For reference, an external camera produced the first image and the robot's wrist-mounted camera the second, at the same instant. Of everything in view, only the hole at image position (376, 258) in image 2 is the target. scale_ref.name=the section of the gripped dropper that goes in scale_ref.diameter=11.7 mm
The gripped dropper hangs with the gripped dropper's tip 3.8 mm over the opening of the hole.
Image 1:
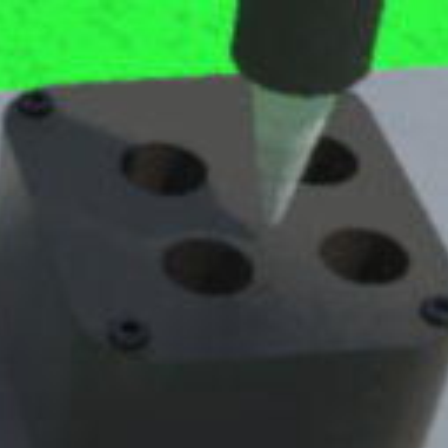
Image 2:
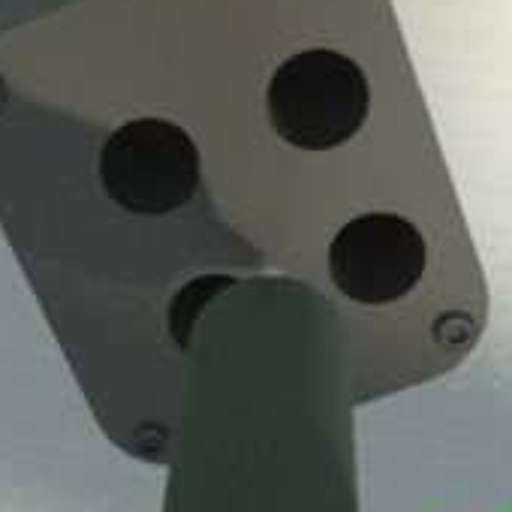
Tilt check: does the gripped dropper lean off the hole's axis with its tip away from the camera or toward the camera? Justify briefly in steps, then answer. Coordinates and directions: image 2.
If it were straight, the gripped dropper would be seen about 23° from end-on
It's seen about 20° from end-on
Its tail end leans 23 - 20 = 3° toward the camera, so its tip points away from the camera
So: away
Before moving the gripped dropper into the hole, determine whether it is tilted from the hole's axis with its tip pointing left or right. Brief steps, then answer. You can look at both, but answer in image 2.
Tip at (272, 276)
50 mm back along its center line: (263, 461)
If it were straight, that would be at (294, 480)
The difference has a component of 26.8 px left
At about 10.61 px/mm, that's 26.8 / 10.61 = 2.5 mm
Its tail end leans asin(2.5 / 50) = 3° that way, so its tip points right
So: right
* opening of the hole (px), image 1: (364, 256)
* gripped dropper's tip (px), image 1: (271, 218)
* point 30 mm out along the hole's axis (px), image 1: (424, 55)
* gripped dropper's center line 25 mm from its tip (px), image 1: (302, 43)
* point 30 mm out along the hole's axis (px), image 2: (403, 365)
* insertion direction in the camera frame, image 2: [0.01, -0.51, 0.86]
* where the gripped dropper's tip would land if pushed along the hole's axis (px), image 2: (271, 264)
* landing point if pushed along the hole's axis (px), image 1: (264, 242)
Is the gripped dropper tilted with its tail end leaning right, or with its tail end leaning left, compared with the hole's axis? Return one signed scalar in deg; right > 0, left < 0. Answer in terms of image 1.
-4
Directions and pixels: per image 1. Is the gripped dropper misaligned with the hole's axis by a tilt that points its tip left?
no
